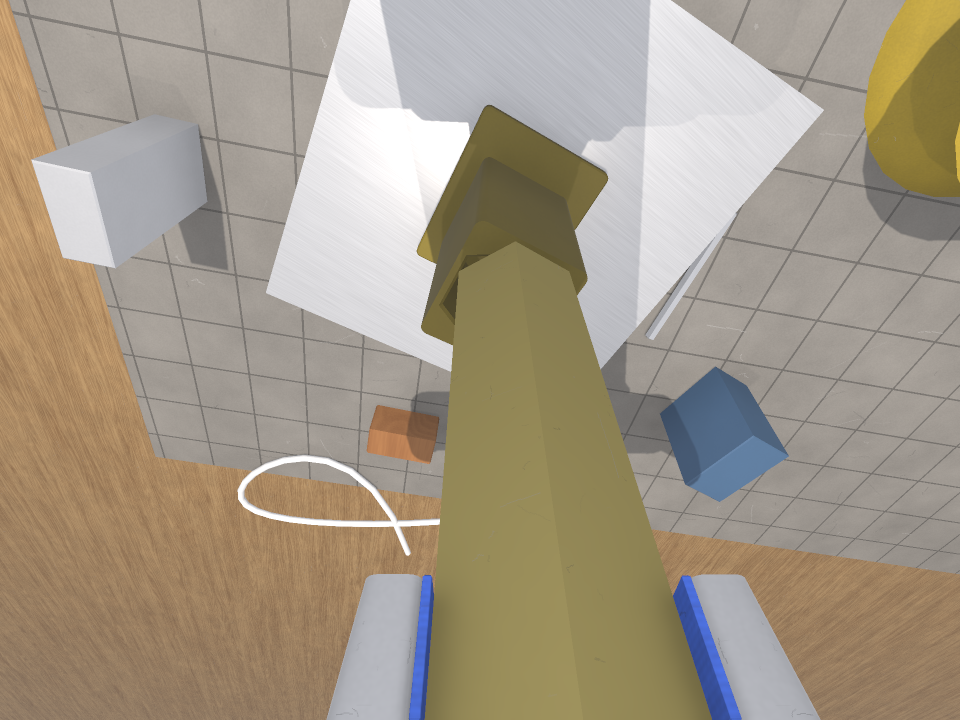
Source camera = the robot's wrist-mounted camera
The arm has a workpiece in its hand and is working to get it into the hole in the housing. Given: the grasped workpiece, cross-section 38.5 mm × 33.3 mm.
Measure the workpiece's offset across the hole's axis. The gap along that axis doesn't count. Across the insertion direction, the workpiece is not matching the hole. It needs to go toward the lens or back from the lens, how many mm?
Back from the lens, 5.0 mm.
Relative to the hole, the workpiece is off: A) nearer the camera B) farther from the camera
A
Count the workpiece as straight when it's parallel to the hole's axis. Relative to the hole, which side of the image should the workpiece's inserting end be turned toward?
Right
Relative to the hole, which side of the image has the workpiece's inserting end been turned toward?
Left
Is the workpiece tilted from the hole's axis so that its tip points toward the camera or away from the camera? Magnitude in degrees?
0 degrees
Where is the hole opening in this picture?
(500, 304)
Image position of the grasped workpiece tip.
(512, 299)
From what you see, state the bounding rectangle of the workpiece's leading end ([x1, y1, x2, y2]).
[459, 245, 568, 346]
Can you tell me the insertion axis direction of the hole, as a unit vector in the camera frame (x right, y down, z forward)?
[0.04, -0.60, 0.80]
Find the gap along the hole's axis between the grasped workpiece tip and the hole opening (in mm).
5.4
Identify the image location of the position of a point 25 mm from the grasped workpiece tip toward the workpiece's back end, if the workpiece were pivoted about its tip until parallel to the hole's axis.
(513, 345)
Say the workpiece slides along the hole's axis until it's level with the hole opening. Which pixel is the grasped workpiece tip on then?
(512, 290)
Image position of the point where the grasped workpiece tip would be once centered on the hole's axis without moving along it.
(500, 313)
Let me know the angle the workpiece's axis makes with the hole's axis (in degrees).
2
